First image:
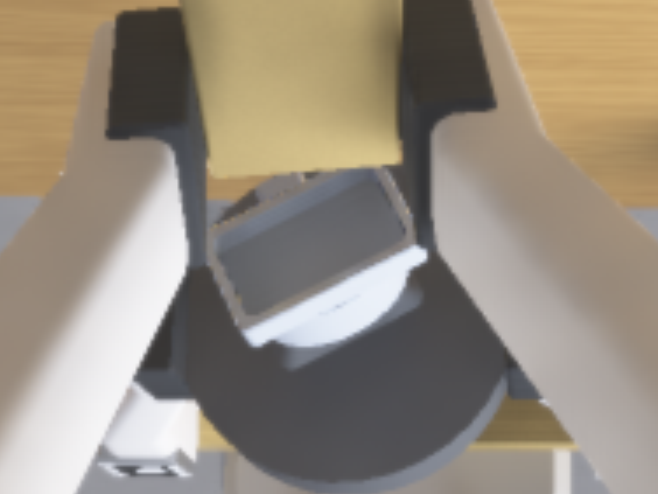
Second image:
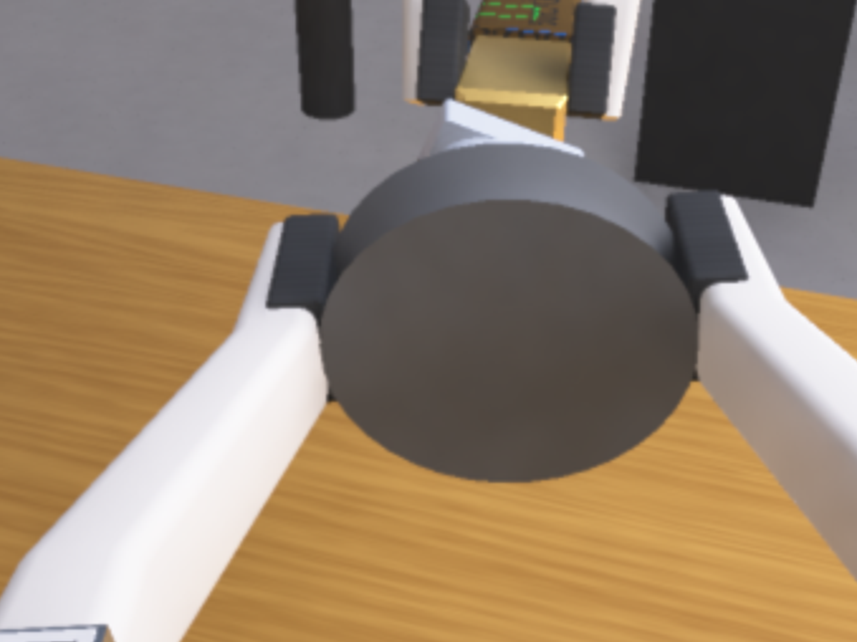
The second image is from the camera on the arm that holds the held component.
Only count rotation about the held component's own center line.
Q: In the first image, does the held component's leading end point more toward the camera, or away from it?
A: toward
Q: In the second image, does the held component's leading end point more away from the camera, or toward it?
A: away
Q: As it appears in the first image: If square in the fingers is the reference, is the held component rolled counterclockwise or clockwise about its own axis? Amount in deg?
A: counterclockwise, 27°
